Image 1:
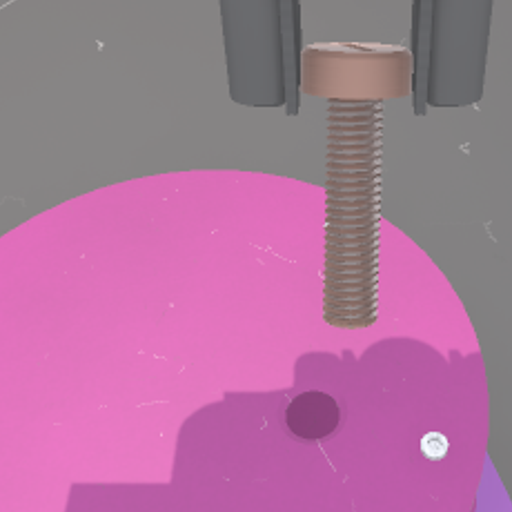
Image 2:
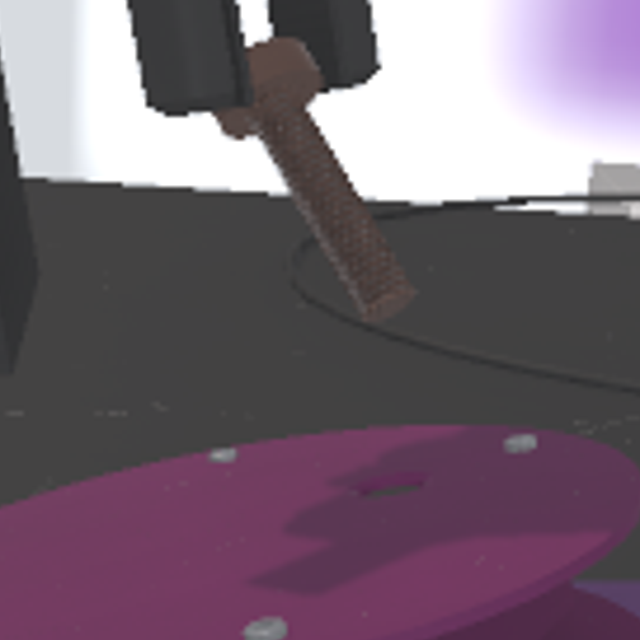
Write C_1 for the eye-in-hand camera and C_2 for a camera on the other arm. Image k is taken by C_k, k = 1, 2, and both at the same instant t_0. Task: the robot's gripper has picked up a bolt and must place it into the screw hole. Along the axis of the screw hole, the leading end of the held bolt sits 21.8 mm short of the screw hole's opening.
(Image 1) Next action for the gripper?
Tilt the bolt's rear end 3° left and 32° toward the camera, pivoting on its tip. Shift the bolt 6 mm left and 1 mm toward the camera. Then push it straight in.
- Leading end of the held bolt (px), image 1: [350, 319]
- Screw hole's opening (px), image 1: [312, 411]
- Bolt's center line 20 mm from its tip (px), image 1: [353, 180]
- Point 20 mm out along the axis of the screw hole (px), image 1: [308, 334]
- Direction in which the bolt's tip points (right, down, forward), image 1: [-0.03, 0.99, 0.16]
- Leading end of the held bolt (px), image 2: [390, 307]
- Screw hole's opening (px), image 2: [391, 484]
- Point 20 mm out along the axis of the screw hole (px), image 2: [366, 331]
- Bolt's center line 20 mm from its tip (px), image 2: [316, 180]
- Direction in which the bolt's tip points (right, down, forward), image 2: [0.48, 0.84, -0.24]
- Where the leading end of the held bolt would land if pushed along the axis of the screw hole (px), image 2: [416, 470]
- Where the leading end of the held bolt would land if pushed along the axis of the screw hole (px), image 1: [350, 404]
